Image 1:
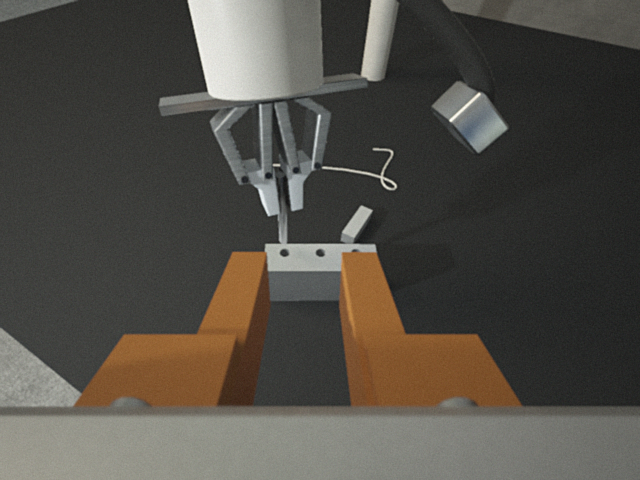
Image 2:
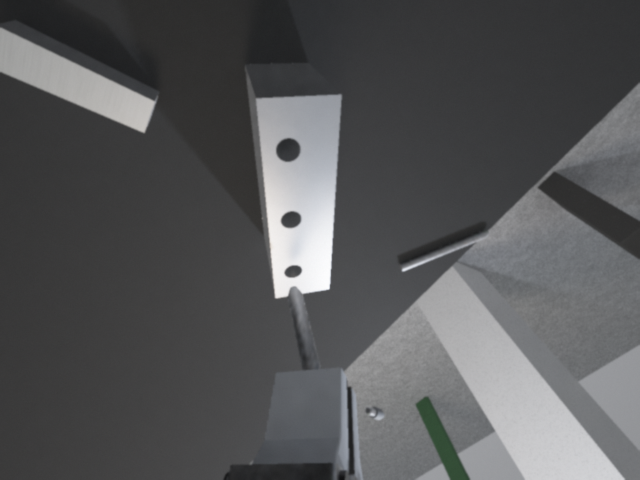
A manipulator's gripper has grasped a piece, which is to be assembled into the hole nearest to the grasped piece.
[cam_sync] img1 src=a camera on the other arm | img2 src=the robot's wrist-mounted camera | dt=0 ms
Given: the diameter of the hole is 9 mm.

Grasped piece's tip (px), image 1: [283, 243]
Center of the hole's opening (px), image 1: [284, 252]
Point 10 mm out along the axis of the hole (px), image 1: [284, 245]
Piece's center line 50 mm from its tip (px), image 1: [281, 199]
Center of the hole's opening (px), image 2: [293, 271]
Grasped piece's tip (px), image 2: [293, 288]
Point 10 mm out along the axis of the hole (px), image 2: [297, 286]
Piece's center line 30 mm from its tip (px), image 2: [306, 347]
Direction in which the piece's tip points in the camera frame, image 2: [-0.23, -0.63, 0.74]
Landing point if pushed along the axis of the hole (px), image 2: [289, 272]
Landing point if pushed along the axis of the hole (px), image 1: [284, 251]

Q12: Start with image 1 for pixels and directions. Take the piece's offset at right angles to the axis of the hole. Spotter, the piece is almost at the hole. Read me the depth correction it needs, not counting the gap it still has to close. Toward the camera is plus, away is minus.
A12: +1.9 mm

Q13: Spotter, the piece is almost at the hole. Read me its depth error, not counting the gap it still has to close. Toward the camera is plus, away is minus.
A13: -1.9 mm
